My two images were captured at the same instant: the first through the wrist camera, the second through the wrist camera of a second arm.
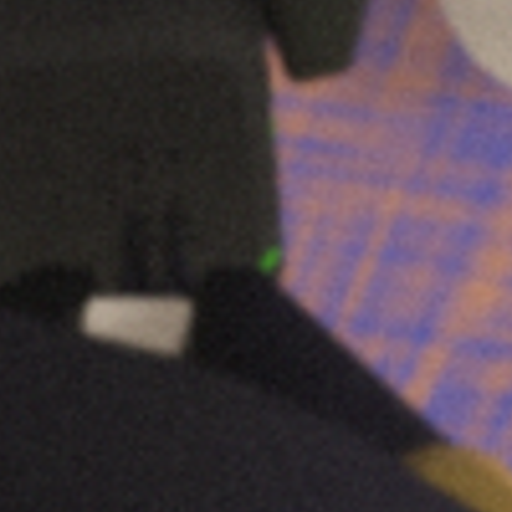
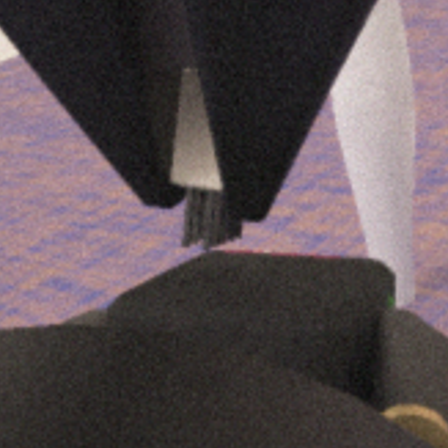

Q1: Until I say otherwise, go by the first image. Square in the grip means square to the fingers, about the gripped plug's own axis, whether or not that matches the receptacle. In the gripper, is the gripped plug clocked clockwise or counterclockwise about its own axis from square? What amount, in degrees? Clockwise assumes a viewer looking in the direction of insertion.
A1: 0°
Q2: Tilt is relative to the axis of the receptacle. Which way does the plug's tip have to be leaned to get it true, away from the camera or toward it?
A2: Away
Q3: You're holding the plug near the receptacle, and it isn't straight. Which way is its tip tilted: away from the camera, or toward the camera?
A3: toward
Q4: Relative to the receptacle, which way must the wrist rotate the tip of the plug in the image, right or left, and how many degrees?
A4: Left, 6 degrees
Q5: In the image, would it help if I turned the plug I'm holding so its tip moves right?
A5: No
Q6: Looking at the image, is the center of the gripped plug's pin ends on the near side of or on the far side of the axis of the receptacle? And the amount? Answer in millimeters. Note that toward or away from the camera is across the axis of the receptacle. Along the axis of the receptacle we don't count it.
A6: 0.1 mm to the far side
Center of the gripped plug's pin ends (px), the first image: [161, 252]
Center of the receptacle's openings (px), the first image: [160, 201]
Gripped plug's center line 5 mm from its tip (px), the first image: [156, 320]
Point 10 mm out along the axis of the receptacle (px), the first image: [164, 332]
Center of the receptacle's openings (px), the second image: [213, 274]
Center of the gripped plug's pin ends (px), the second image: [212, 242]
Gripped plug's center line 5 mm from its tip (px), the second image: [216, 200]
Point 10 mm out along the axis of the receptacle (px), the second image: [211, 190]
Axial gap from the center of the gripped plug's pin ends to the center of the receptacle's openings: 3.9 mm
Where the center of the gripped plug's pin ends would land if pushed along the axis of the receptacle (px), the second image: [213, 274]
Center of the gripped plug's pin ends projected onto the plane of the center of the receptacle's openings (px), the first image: [160, 201]
